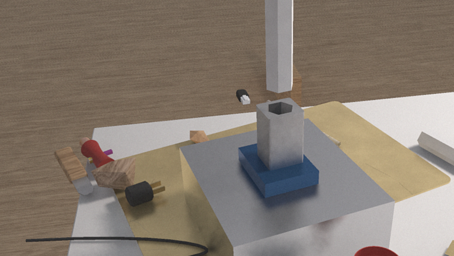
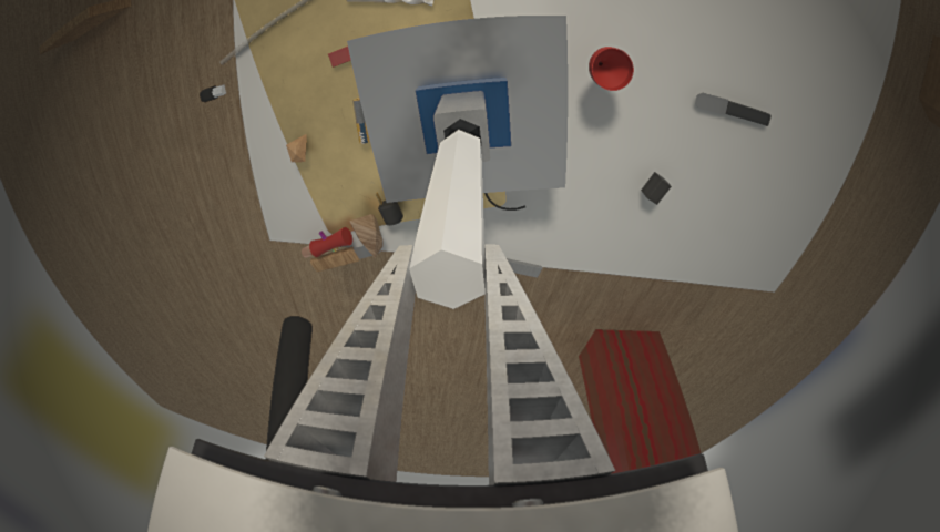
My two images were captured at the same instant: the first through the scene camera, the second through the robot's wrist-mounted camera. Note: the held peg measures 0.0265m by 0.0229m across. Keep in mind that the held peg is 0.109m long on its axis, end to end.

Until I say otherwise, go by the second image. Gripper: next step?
It's lined up and straight, so guide it straight in.
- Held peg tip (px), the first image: [279, 86]
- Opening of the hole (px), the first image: [279, 108]
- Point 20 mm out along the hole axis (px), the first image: [279, 89]
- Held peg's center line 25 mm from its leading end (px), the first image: [279, 61]
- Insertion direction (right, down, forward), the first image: [0.05, 0.87, 0.49]
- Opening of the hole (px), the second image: [462, 137]
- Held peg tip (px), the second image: [461, 150]
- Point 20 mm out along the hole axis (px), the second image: [461, 149]
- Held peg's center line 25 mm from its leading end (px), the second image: [459, 168]
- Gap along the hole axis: 0.022 m
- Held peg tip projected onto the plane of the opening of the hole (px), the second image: [462, 138]
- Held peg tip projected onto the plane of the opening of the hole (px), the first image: [279, 108]
